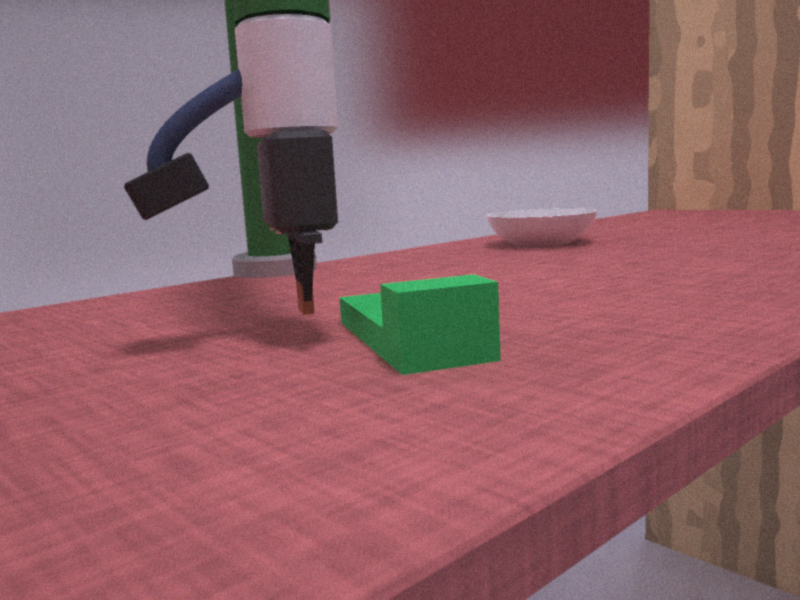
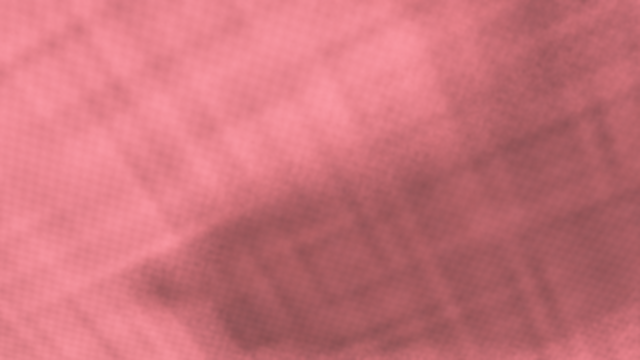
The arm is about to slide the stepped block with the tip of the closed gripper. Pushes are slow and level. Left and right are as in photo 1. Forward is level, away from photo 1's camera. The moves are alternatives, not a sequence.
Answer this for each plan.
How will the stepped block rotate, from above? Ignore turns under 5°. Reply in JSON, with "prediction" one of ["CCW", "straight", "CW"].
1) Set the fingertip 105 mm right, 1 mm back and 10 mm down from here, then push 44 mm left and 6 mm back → {"prediction": "CCW"}
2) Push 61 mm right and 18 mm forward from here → {"prediction": "CW"}
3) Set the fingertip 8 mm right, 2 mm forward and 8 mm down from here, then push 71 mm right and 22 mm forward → {"prediction": "CW"}
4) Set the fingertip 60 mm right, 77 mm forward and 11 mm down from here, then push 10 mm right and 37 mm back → {"prediction": "straight"}
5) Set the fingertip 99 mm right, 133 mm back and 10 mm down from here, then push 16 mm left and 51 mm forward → {"prediction": "straight"}
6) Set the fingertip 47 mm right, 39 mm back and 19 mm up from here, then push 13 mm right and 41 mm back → {"prediction": "CCW"}
